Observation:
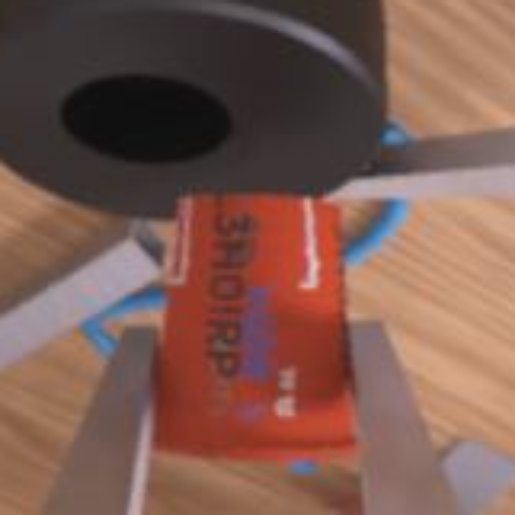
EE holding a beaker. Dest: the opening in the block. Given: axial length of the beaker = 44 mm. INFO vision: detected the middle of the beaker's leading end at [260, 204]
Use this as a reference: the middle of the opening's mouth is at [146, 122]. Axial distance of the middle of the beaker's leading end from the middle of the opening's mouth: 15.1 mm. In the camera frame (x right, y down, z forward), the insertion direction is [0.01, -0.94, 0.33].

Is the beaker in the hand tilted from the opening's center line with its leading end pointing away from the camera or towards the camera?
towards
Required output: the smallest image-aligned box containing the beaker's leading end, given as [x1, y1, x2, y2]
[179, 194, 341, 212]
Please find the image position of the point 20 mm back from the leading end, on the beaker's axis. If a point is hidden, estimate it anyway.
[256, 315]
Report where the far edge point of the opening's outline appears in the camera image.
[149, 164]
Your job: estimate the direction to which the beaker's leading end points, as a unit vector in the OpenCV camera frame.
[0.04, -1.00, -0.02]
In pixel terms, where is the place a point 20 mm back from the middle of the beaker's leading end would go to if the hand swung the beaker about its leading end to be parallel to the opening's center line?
[258, 307]
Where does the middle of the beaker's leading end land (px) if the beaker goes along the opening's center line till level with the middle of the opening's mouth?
[261, 131]
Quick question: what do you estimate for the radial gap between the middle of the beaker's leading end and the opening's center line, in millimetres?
21.2
